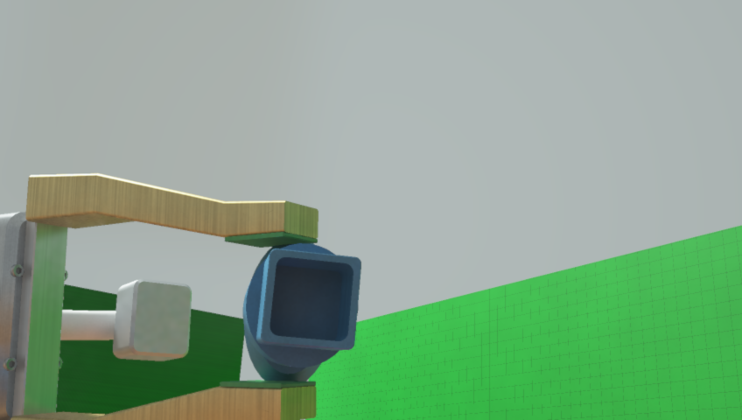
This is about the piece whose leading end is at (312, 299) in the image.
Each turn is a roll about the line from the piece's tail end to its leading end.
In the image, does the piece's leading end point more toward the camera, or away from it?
toward

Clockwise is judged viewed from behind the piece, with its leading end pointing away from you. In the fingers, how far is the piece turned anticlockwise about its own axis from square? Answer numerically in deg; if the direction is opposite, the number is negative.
5
